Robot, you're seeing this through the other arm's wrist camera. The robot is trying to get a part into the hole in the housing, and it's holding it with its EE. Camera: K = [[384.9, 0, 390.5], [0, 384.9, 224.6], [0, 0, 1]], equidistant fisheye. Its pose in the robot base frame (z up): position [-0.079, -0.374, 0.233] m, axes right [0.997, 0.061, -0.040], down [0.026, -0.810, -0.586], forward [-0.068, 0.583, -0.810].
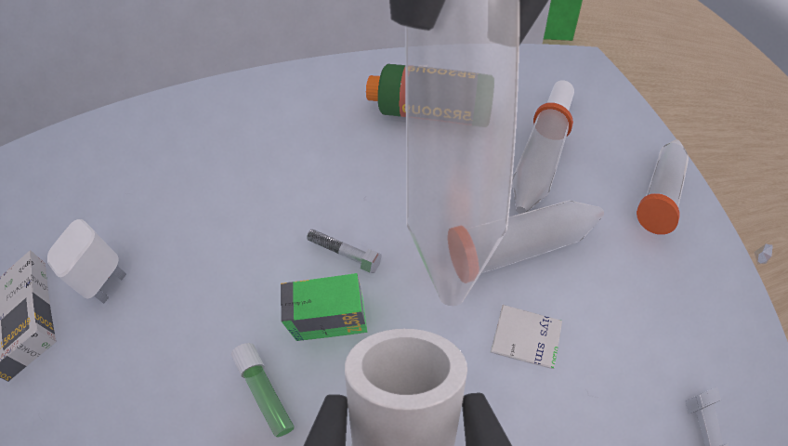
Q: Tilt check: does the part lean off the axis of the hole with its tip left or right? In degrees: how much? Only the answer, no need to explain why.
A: right, 1 deg
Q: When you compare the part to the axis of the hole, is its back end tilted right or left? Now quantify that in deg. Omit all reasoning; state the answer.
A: left, 1 deg
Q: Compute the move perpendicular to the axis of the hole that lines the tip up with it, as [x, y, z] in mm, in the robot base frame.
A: [-12.7, -4.3, 2.8]
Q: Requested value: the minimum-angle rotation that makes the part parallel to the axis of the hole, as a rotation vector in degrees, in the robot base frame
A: [-2, 1, 0]
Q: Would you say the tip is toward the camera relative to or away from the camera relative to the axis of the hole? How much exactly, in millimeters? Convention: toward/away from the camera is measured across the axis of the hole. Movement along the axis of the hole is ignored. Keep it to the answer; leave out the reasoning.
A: away, 6 mm
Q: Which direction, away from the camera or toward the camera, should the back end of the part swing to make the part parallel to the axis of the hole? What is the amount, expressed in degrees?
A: away, 2 deg
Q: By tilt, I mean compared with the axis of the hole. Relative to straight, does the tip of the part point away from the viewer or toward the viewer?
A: away
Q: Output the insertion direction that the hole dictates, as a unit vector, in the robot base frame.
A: [0.00, -0.55, -0.84]
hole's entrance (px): (406, 363)
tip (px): (451, 299)
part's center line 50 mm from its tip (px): (460, 124)
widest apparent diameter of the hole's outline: 88 px
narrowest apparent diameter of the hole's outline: 57 px
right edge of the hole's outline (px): (450, 366)
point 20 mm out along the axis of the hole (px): (407, 310)
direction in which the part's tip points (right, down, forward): [0.01, 0.92, 0.39]
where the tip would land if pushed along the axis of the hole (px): (446, 354)
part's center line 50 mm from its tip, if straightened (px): (462, 124)
